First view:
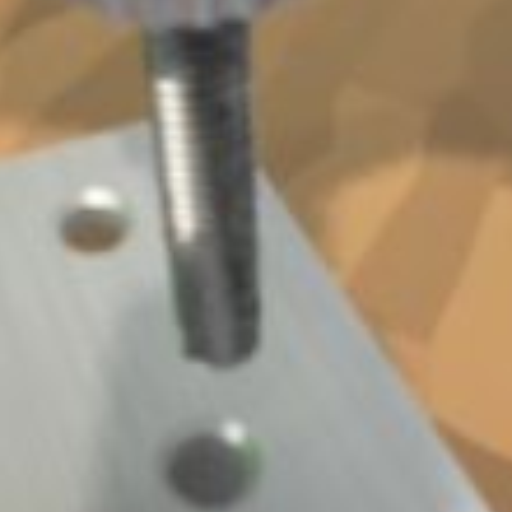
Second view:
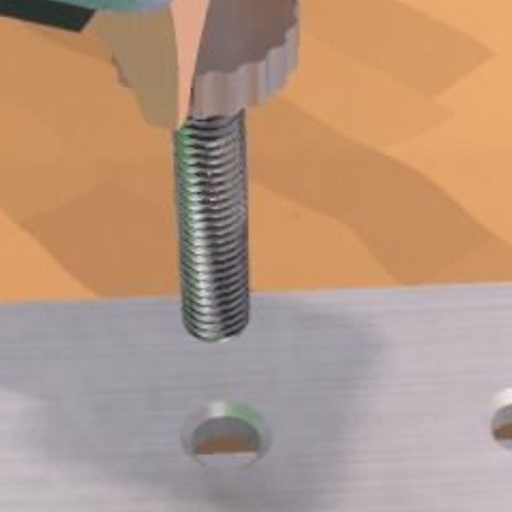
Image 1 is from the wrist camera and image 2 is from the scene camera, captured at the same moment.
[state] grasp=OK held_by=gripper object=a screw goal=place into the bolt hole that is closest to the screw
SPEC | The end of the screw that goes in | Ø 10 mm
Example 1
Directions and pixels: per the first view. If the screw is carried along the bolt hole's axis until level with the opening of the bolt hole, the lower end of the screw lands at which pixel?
(209, 448)
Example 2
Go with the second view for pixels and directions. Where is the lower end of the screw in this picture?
(216, 319)
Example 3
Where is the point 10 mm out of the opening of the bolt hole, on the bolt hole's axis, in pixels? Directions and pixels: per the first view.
(212, 419)
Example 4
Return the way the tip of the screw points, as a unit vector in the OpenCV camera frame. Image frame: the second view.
[-0.03, 0.69, 0.72]
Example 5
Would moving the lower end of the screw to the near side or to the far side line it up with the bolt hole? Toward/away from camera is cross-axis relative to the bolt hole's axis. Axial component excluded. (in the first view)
near side
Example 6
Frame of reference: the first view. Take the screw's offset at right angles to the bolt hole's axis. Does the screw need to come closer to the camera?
Yes.
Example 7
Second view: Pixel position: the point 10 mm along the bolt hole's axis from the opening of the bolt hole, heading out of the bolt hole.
(227, 388)
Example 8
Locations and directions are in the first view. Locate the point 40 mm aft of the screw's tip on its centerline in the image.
(198, 69)
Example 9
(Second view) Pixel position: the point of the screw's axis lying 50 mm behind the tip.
(206, 71)
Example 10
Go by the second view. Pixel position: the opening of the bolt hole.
(226, 435)
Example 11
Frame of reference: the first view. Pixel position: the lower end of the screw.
(219, 338)
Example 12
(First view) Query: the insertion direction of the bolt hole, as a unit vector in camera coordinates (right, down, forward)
[0.01, 0.75, 0.66]
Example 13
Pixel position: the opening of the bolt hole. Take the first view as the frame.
(208, 463)
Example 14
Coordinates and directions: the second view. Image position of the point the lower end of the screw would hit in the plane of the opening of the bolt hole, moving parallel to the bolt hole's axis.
(213, 430)
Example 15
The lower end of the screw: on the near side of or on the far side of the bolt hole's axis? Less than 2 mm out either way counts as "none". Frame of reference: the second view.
none
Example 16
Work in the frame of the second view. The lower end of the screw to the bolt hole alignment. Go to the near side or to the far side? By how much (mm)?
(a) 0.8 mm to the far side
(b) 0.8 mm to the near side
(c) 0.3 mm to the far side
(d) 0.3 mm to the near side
b
